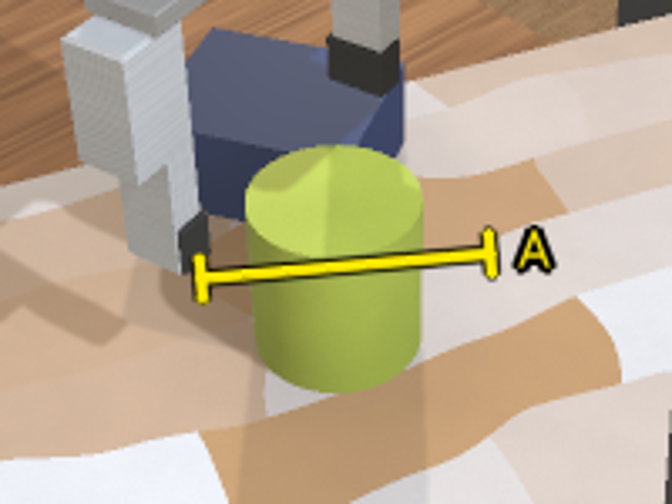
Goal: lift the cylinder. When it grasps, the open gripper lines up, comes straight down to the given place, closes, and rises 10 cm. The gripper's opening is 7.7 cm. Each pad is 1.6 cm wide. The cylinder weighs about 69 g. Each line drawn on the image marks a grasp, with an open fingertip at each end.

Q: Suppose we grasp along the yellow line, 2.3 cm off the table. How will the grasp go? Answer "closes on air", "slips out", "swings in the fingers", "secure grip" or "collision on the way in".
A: secure grip
